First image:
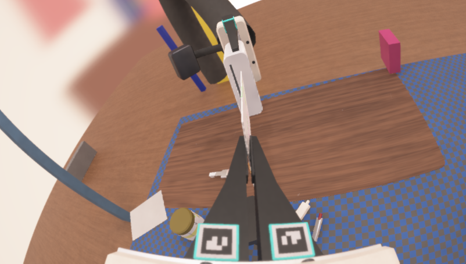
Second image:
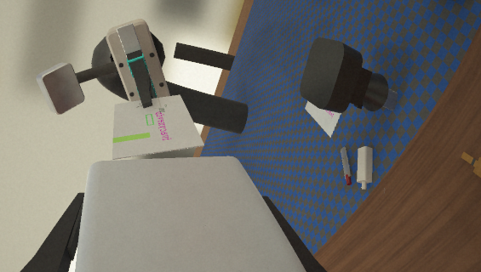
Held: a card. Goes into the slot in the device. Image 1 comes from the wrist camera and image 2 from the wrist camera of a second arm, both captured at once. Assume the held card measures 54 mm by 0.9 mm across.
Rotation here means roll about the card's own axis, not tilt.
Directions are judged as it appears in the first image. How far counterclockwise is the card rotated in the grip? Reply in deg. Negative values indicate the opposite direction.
11
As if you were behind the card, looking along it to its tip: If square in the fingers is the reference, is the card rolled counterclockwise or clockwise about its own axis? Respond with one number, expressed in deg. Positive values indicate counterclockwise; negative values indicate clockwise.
11
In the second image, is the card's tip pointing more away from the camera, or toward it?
toward
